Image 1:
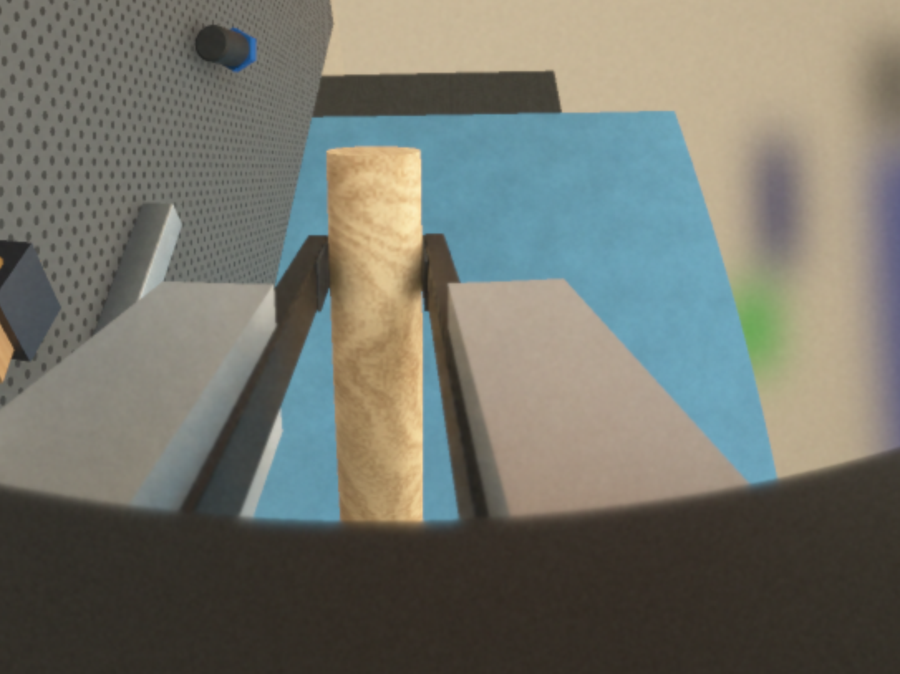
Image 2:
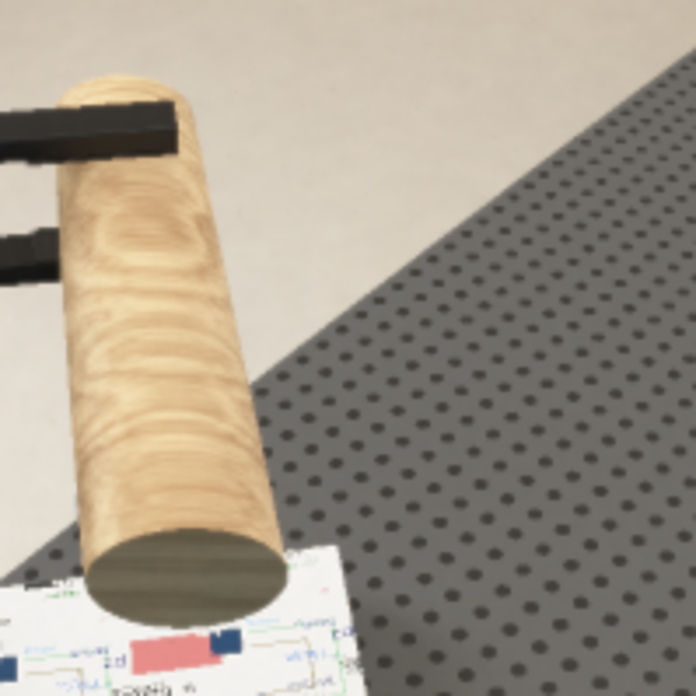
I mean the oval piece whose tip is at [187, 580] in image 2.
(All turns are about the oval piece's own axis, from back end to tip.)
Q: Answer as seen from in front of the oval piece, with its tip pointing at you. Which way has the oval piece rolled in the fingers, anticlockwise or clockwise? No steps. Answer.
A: Clockwise

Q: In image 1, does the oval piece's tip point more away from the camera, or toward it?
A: Away
